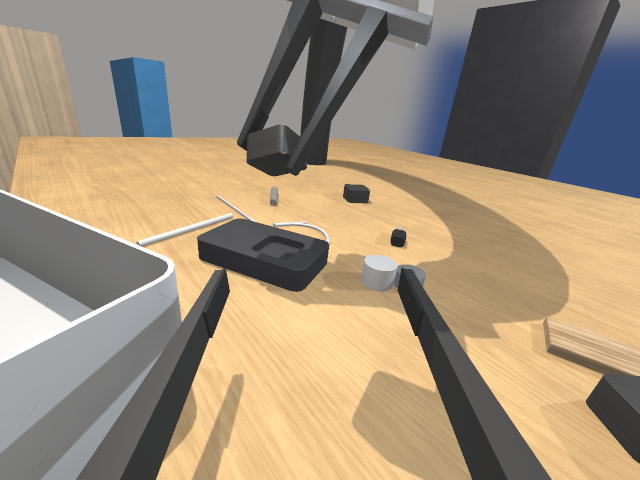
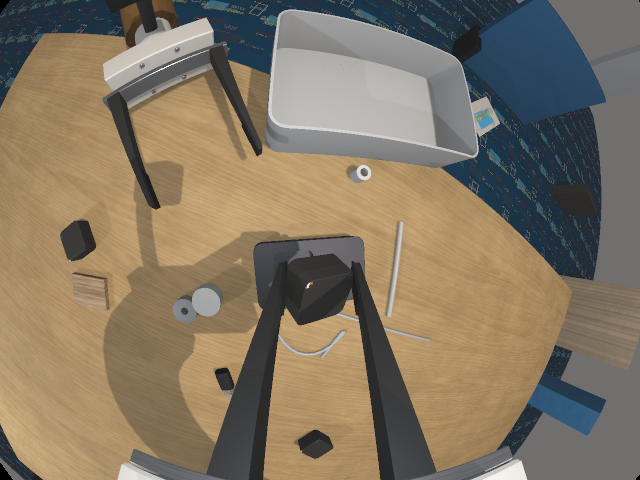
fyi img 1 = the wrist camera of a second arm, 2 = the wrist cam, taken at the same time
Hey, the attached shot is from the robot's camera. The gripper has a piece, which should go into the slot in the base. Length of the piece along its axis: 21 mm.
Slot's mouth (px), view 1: (278, 246)
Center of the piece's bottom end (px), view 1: (277, 165)
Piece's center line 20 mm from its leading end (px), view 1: (277, 140)
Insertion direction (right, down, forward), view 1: [-0.09, 0.90, 0.42]
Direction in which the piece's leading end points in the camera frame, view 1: [0.02, 0.99, -0.16]
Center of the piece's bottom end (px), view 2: (308, 278)
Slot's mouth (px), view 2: (294, 271)
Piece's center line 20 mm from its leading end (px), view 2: (325, 299)
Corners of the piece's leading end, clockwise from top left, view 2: (288, 259), (337, 252), (324, 293), (280, 304)
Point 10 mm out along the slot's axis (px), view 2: (296, 273)
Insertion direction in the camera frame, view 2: [-0.26, -0.05, 0.96]
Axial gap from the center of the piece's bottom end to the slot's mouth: 71.8 mm
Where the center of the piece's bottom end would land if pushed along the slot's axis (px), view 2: (293, 262)
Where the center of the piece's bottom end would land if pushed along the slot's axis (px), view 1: (274, 250)
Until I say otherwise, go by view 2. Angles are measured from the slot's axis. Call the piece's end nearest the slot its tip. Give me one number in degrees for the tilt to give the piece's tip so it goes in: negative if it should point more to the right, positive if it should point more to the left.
-20°
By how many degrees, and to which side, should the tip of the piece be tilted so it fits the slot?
20° to the right
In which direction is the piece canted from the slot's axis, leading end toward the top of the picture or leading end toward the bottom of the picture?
Up
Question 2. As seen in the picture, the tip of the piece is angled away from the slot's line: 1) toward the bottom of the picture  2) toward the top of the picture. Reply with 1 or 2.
2
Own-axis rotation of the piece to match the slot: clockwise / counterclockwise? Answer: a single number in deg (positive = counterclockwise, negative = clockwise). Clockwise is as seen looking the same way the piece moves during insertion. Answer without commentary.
+5
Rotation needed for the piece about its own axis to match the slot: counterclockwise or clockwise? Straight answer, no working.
Counterclockwise
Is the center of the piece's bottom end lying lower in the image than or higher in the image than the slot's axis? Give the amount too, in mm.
Higher, 8.1 mm
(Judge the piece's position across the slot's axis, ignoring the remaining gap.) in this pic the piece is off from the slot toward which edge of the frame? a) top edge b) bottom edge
a
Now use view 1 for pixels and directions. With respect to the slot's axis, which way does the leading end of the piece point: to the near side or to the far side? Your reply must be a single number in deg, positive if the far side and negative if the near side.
-34
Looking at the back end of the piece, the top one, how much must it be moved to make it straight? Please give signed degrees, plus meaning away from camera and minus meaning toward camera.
-34°
